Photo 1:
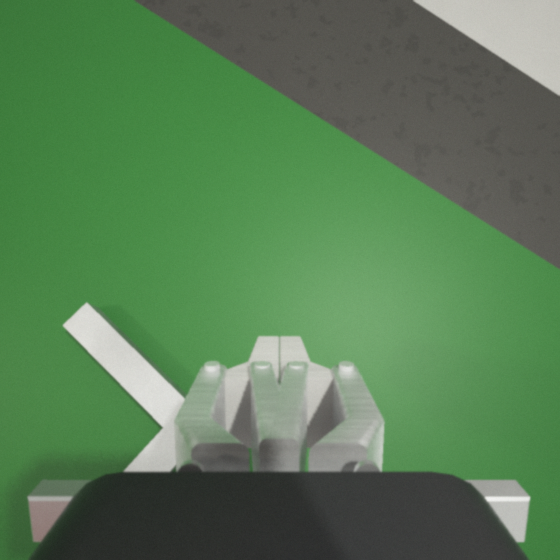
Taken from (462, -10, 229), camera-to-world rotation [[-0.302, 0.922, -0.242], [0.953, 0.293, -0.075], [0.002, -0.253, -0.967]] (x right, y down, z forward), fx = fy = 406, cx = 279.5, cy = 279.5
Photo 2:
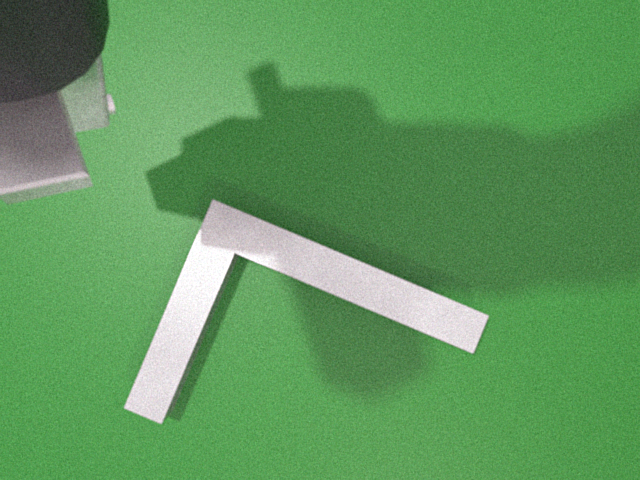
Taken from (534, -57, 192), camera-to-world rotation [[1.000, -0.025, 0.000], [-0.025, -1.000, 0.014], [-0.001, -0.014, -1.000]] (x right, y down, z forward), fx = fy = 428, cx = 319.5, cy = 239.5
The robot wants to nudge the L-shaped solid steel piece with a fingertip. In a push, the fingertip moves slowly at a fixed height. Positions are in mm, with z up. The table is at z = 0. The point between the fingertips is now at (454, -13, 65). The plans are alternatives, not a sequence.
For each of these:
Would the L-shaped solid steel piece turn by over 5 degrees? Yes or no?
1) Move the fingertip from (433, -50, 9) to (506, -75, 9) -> No
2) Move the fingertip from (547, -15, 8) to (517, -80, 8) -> No
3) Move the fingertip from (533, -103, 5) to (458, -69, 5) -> Yes
